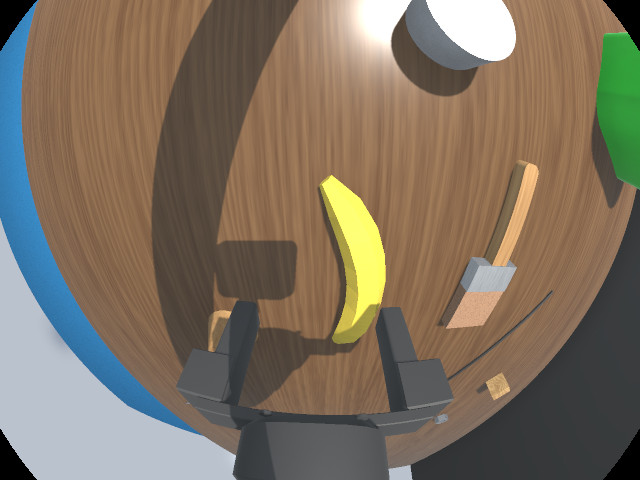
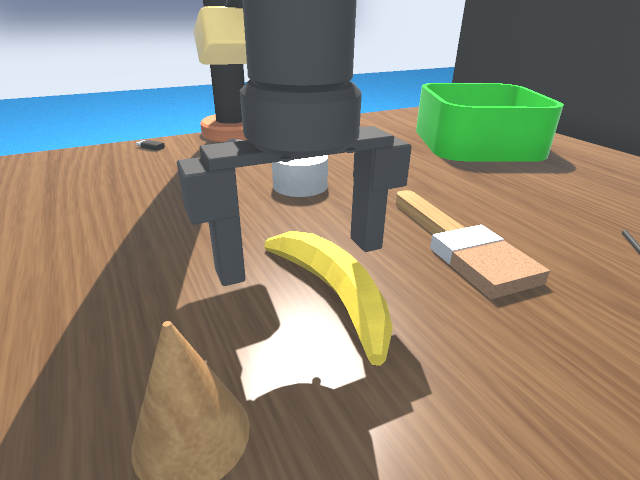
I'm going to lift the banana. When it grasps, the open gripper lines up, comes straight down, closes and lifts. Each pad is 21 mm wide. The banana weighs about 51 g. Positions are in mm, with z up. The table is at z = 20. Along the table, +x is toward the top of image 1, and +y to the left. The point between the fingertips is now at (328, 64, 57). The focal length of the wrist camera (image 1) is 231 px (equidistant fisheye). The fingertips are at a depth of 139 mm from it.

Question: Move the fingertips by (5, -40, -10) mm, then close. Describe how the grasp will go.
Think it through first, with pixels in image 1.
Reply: Open fingertips: (321, 300) and (431, 299)
Their height above the table: 27 mm
Way in: clear.
Between the pads: nothing. They close 3 mm short of it.
Answer: The fingers miss it, and close on air.

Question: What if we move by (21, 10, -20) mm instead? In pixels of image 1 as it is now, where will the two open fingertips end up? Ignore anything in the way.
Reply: (246, 269) and (361, 274)

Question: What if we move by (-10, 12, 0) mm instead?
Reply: (244, 322) and (358, 329)
